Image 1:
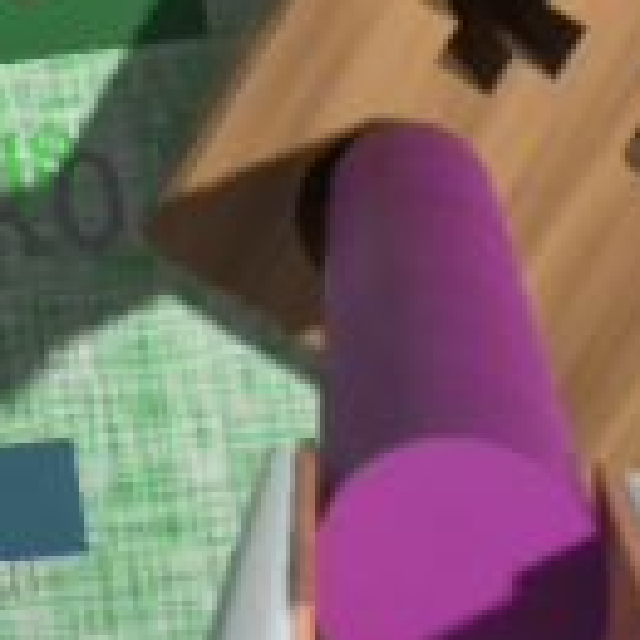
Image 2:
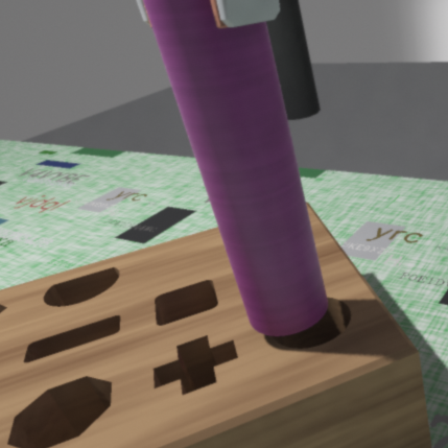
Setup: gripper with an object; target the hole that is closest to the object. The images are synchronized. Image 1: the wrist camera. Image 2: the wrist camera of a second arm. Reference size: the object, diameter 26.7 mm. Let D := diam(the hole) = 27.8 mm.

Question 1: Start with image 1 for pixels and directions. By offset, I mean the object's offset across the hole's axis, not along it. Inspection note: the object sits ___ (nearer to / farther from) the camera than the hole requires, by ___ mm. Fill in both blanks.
Nearer to, 3.4 mm

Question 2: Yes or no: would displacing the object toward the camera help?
No

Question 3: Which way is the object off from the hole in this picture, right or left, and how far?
Right, 5.4 mm

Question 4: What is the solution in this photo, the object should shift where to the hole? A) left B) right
A

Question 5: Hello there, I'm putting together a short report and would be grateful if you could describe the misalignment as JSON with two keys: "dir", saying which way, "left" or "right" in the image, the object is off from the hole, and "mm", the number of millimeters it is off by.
{"dir": "right", "mm": 5.4}
